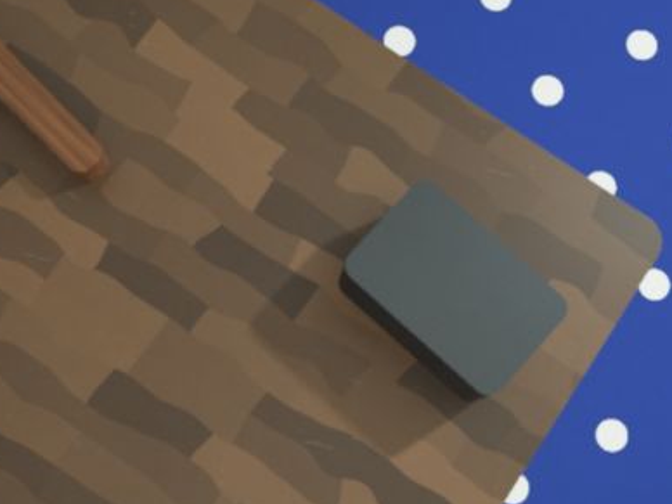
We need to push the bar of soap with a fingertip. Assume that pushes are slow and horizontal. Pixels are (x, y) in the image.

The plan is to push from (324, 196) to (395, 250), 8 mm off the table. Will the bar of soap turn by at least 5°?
No
